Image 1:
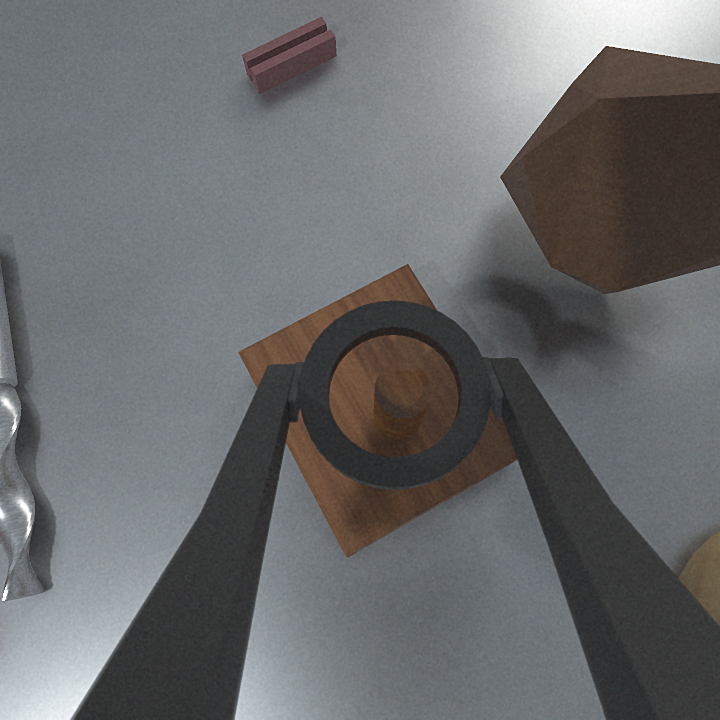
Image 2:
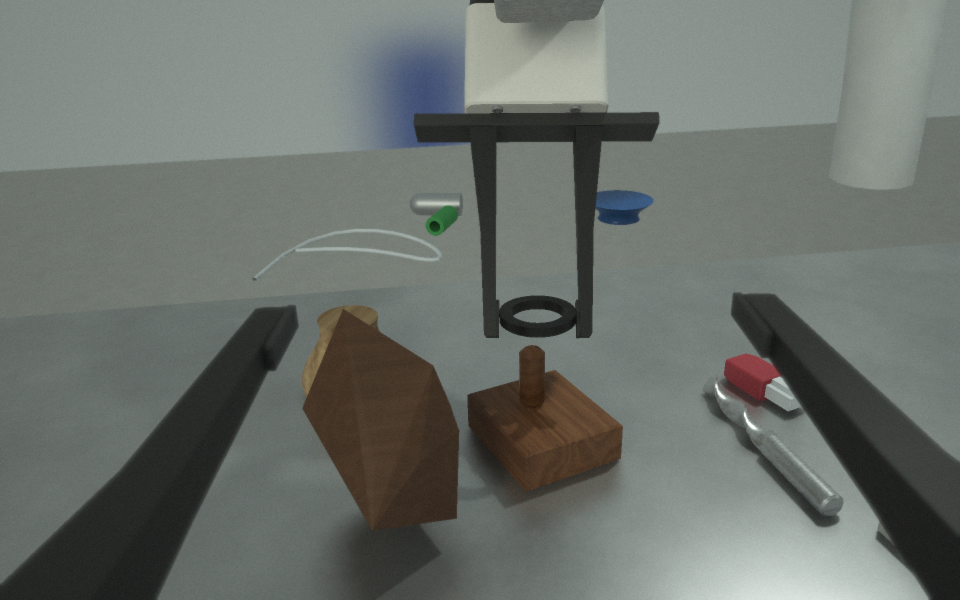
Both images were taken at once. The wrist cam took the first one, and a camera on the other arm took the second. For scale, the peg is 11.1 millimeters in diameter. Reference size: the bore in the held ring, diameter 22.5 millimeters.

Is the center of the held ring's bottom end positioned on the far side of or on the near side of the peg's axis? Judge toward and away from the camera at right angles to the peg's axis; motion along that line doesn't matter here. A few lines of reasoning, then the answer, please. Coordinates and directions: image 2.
Image 2: leading end at (537,320), peg at (532,349)
Image 1: leading end at (393,396), peg at (403,387)
Let g be the gap along the axis, d the offset away from image 2's camera, and s the offset to the right in image 2
s ≈ 2.2 mm
In image 2 it looks 12.1 mm out along the axis: 0.88 g + 0.47 d = 12.1
In image 1 it looks -1.8 mm out along the axis: 0.25 g - 0.95 d - 0.17 s = -1.8
Solving: g = 11.4 mm, d = 4.5 mm
So: far side
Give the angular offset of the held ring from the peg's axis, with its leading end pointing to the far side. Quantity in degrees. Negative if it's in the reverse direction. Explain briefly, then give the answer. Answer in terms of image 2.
Leading end at (537,320)
10 mm back along its center line: (537,298)
If it were straight, that would be at (537,298)
The difference has a component of 0.0 px to the far side
At about 0.99 px/mm, that's 0.0 / 0.99 = 0.0 mm
Its top leans asin(0.0 / 10) = 0° that way
So: 0
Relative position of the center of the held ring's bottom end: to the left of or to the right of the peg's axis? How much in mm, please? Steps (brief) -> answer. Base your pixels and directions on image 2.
Leading end at (537,320), peg at (532,349)
Gap along the axis ≈ 11.4 mm
Pushed straight on, it lands at (537,344)
Its miss has a component of 5.2 px right
Scale that way ≈ 2.35 px/mm
Offset = 5.2 / 2.35 = 2.2 mm
So: right, 2.2 mm
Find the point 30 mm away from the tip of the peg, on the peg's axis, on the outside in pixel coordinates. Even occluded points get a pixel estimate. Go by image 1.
(412,338)
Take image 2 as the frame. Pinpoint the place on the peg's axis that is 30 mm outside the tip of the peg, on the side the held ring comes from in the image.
(532,284)
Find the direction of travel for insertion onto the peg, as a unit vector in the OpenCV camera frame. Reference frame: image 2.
[0.03, 0.91, 0.41]
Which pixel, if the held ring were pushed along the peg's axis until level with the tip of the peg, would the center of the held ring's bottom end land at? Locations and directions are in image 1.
(391,410)
